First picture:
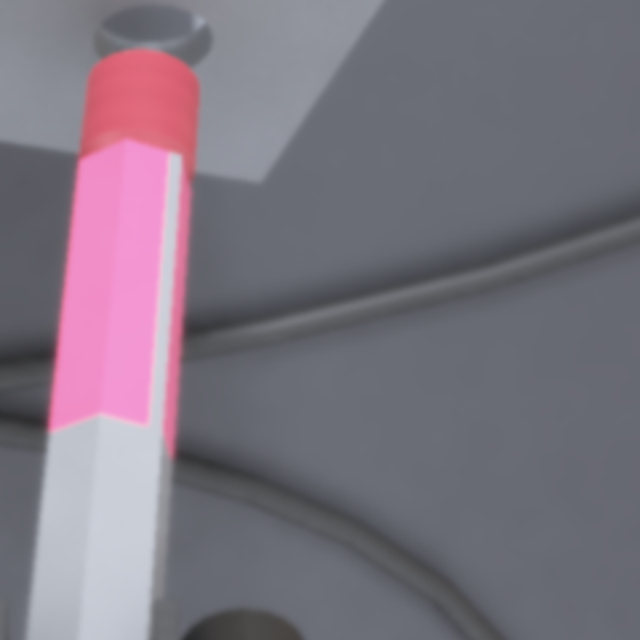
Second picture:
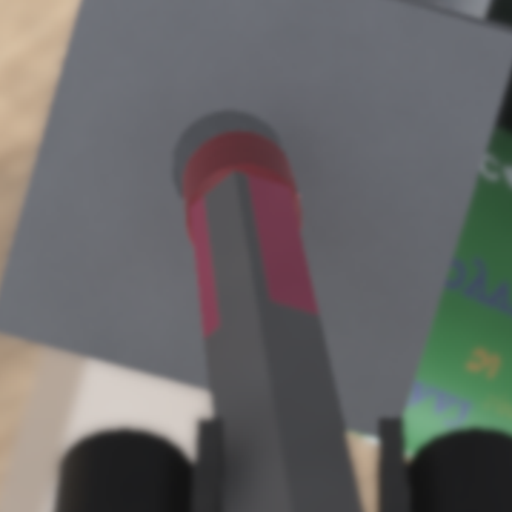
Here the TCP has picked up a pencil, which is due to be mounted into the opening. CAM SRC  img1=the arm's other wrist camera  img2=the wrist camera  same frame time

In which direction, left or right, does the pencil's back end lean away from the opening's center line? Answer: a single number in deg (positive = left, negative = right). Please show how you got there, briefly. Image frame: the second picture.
Leading end at (237, 179)
50 mm back along its center line: (286, 467)
If it were straight, that would be at (213, 398)
The difference has a component of 72.4 px right
At about 16.51 px/mm, that's 72.4 / 16.51 = 4.4 mm
Its back end leans asin(4.4 / 50) = 5° that way, so its leading end points left
=> -5
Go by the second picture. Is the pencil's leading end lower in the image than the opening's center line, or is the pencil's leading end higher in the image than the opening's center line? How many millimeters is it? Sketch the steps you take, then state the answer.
Leading end at (237, 179), opening at (229, 167)
Gap along the axis ≈ 3.8 mm
Pushed straight in, it lands at (238, 167)
Its miss has a component of 0.3 px down in the image
Scale that way ≈ 11.47 px/mm
Offset = 0.3 / 11.47 = 0.0 mm
=> 0.0 mm
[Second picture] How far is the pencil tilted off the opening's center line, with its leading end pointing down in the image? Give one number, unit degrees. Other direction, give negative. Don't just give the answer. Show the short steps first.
Leading end at (237, 179)
50 mm back along its center line: (286, 467)
If it were straight, that would be at (213, 398)
The difference has a component of 71.4 px down in the image
At about 15.82 px/mm, that's 71.4 / 15.82 = 4.5 mm
Its back end leans asin(4.5 / 50) = 5° that way, so its leading end points up in the image
=> -5
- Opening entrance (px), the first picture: (152, 41)
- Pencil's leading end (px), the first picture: (144, 79)
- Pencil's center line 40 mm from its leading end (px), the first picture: (105, 518)
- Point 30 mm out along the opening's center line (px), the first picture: (161, 366)
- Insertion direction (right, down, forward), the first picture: [0.00, -0.82, 0.57]
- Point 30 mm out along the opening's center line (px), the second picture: (216, 276)
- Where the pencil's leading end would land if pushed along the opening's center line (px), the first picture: (143, 41)
